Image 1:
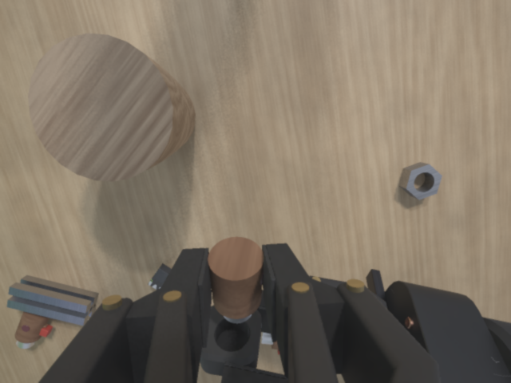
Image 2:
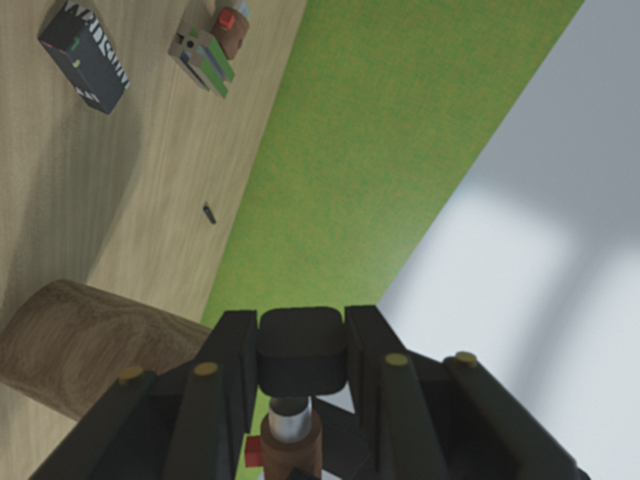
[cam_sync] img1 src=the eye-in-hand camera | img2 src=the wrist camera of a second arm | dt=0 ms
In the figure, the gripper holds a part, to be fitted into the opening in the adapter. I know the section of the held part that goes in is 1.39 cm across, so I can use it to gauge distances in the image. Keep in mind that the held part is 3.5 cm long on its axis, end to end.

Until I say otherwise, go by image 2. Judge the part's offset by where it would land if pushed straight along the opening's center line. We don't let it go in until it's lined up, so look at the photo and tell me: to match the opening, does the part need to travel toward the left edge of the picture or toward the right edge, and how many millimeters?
Toward the right edge, 6.1 mm
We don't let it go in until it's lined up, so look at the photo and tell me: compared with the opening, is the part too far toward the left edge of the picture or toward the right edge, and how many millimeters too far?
Toward the left edge, 6.1 mm
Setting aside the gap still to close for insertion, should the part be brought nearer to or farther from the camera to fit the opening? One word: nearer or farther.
farther
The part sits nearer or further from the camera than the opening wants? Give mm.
Nearer, 1.4 mm.
